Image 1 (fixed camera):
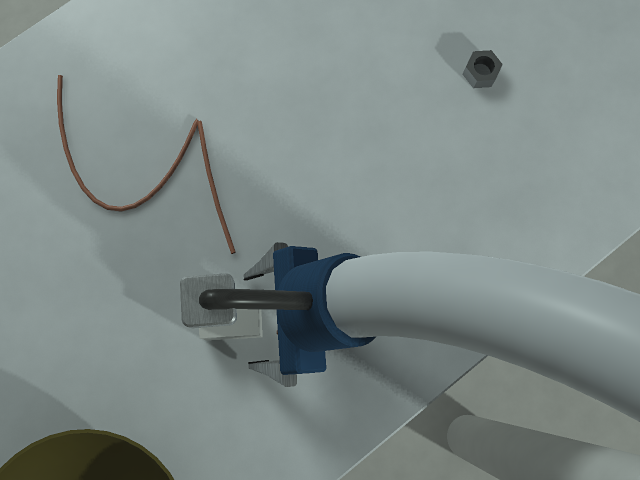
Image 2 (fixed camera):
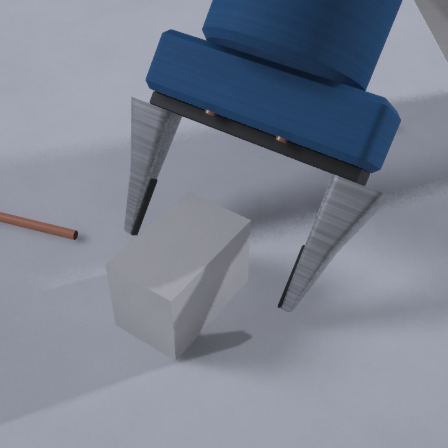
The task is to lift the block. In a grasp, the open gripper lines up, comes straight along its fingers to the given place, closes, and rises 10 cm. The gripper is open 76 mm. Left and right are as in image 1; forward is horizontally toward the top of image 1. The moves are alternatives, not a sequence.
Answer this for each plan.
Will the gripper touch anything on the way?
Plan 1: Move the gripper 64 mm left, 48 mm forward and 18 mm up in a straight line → Yes.
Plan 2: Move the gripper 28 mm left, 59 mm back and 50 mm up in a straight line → Yes.
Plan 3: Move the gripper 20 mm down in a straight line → Yes.
